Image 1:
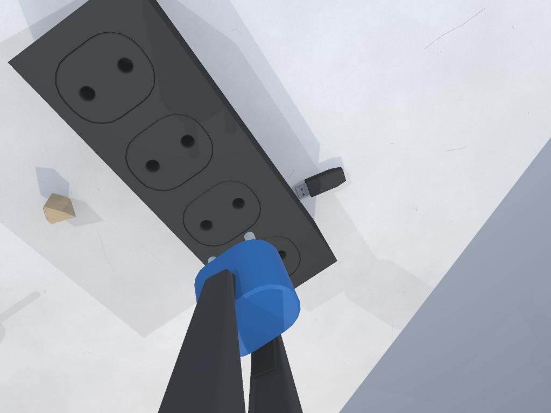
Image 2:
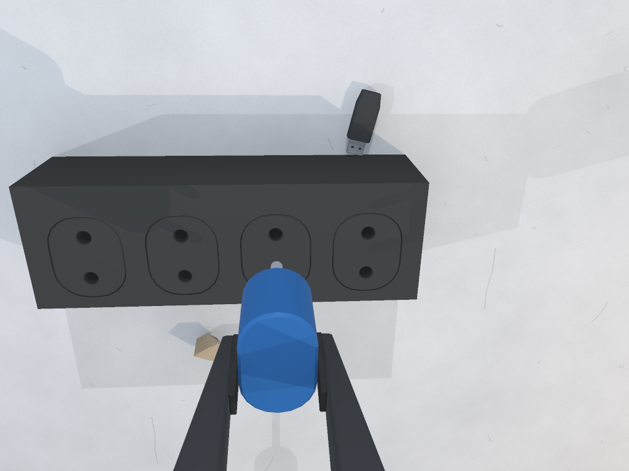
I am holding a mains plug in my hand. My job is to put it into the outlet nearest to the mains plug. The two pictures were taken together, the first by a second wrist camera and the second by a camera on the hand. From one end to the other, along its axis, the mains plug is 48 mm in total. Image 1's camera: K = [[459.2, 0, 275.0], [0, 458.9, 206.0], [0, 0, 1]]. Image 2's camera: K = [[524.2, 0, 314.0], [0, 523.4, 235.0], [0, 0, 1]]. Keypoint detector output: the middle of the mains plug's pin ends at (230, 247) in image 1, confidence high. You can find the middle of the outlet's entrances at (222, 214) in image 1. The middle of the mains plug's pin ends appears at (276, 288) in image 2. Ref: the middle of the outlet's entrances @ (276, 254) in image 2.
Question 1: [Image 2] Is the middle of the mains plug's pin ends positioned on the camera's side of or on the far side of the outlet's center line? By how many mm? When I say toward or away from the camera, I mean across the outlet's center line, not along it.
0 mm
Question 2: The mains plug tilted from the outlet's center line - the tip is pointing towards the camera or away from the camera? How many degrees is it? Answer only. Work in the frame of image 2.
1 degree away
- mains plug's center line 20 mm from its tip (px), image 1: (238, 275)
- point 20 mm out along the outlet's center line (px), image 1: (227, 236)
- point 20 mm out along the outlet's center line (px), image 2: (276, 277)
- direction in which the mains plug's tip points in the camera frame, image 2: [-0.07, -0.39, 0.92]
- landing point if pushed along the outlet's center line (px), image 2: (276, 254)
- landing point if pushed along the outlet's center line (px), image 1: (222, 215)
